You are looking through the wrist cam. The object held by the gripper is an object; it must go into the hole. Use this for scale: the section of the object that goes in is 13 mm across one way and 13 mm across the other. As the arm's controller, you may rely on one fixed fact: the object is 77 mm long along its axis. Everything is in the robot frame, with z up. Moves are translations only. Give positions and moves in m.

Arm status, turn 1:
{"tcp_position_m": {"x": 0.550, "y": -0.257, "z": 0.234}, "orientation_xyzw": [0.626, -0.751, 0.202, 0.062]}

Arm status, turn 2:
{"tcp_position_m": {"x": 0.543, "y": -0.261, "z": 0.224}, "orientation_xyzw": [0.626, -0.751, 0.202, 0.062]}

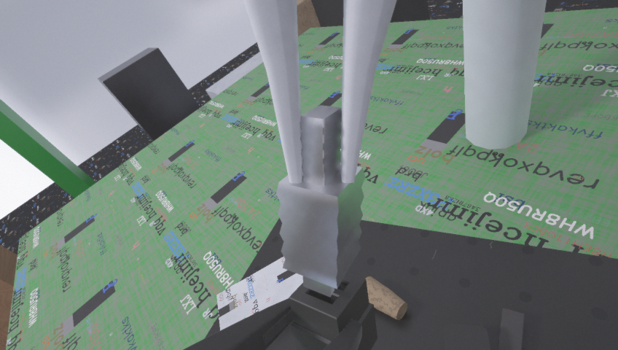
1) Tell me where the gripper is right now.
{"x": 0.543, "y": -0.261, "z": 0.224}
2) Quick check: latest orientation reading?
[0.626, -0.751, 0.202, 0.062]
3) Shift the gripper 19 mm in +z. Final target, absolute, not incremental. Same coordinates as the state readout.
{"x": 0.543, "y": -0.261, "z": 0.243}
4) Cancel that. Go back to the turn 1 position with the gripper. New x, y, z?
{"x": 0.550, "y": -0.257, "z": 0.234}
